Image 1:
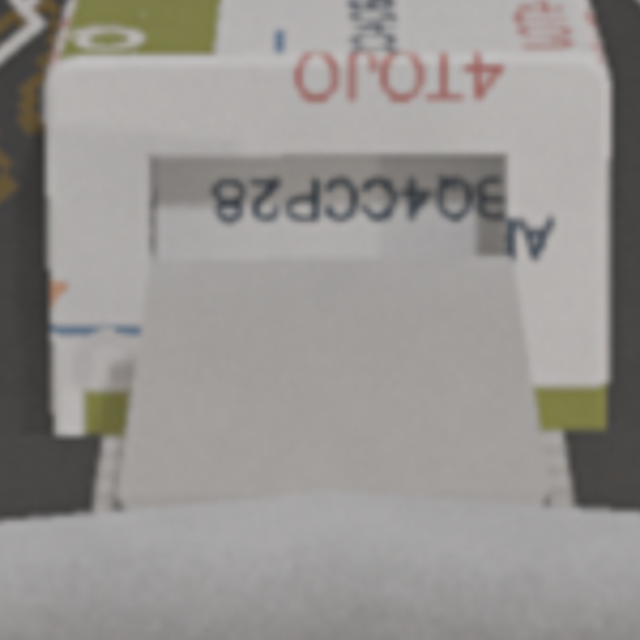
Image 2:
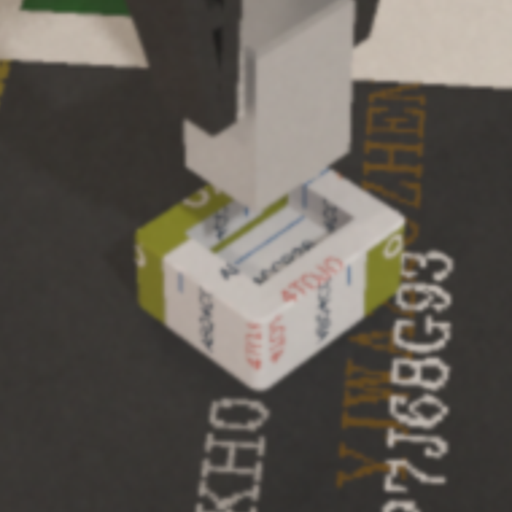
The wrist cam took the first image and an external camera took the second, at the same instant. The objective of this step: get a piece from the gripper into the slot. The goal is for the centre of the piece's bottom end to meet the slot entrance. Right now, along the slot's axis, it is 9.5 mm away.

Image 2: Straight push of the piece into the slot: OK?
Yes. It's lined up and straight, so slide it straight in.
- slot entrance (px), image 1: (329, 284)
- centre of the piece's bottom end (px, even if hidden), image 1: (332, 380)
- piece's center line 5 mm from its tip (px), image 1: (332, 432)
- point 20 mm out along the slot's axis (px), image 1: (329, 490)
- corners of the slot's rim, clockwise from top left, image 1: (148, 155), (507, 152), (507, 411), (154, 414)
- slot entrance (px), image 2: (270, 225)
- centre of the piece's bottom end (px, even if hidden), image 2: (268, 162)
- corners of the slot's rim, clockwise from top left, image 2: (184, 233), (280, 169), (355, 218), (259, 285)
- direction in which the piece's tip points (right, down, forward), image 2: [-0.01, 0.74, 0.67]
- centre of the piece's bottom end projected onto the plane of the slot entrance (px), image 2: (268, 225)
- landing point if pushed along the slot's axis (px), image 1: (332, 289)

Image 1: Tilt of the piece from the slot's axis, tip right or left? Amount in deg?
left, 0.2°
